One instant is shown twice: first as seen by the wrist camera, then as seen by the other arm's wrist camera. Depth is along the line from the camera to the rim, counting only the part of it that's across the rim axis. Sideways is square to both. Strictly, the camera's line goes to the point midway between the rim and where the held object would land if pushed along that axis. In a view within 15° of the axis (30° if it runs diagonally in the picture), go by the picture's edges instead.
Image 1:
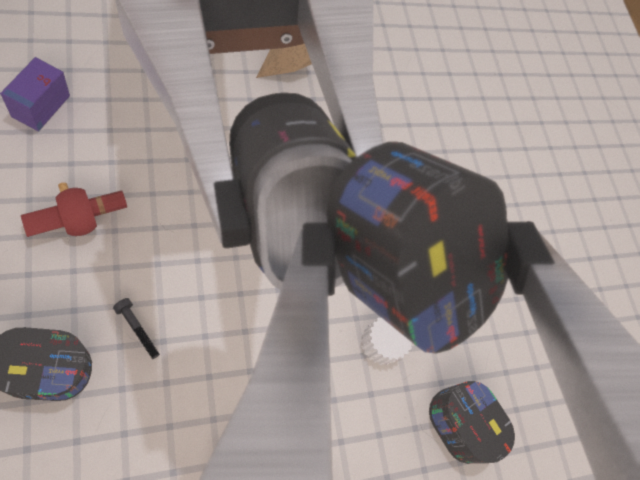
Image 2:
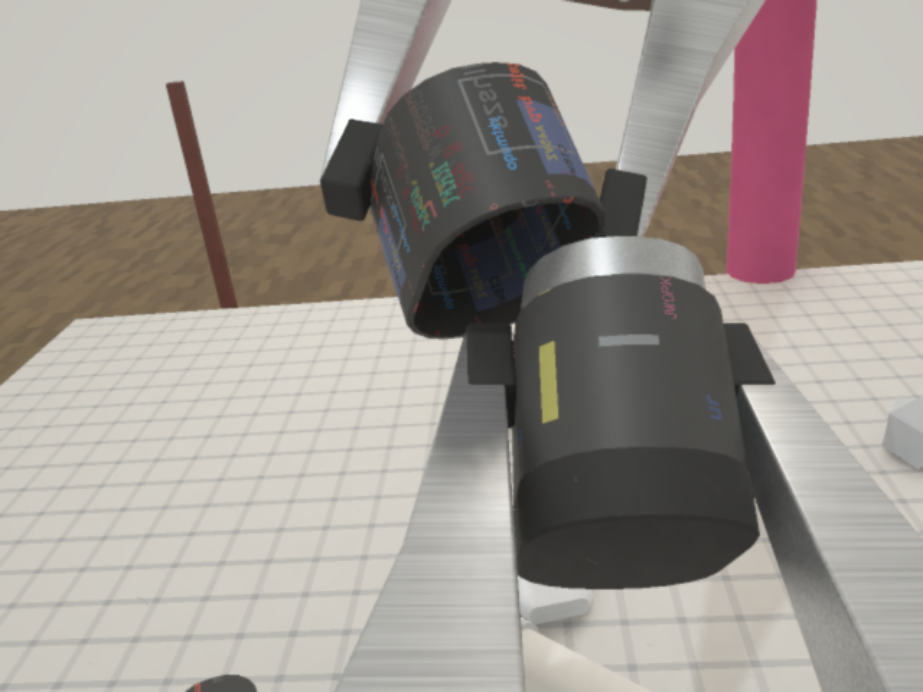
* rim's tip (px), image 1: [314, 230]
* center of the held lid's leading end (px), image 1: [383, 225]
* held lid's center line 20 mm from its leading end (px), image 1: [430, 253]
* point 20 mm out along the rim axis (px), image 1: [332, 269]
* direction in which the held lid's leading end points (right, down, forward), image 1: [-0.54, -0.39, 0.75]
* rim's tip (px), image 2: [604, 307]
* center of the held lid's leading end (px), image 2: [502, 277]
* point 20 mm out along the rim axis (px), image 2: [596, 222]
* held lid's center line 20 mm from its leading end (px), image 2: [470, 193]
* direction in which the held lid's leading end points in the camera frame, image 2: [0.30, 0.88, -0.37]
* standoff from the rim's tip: 5.6 mm
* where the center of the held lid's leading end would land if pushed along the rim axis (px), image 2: [503, 302]
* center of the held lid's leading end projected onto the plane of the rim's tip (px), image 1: [377, 215]
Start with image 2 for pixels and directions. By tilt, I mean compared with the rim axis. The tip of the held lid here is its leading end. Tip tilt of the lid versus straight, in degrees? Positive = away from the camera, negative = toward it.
+6.6°
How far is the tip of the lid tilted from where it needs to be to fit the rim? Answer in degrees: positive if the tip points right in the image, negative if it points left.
+17.0°
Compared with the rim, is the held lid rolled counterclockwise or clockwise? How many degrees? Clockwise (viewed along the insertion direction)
13.5° counterclockwise
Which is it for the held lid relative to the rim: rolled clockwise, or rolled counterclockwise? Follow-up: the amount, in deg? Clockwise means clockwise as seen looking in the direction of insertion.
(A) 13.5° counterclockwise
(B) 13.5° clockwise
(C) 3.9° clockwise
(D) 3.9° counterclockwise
A
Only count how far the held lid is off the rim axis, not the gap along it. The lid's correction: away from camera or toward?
Away from the camera.
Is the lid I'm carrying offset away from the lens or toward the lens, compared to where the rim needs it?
It's offset toward the lens.
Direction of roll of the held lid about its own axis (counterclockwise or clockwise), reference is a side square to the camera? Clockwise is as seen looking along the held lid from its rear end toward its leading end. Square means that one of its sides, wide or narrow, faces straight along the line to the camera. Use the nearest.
counterclockwise
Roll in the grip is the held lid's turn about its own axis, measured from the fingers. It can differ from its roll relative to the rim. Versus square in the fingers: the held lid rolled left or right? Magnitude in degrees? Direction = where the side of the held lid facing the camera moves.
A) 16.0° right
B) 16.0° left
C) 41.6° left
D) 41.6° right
A
